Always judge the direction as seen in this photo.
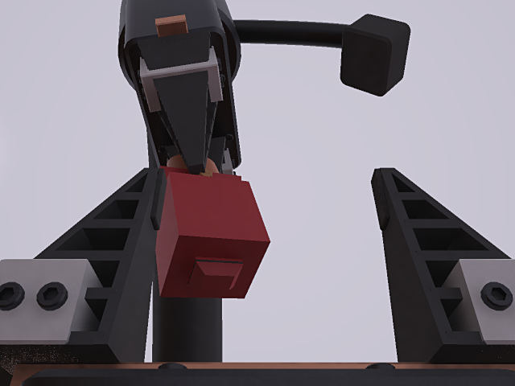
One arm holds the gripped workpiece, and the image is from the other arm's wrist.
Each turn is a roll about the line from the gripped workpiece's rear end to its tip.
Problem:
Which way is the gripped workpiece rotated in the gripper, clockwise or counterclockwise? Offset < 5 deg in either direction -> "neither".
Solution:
Clockwise
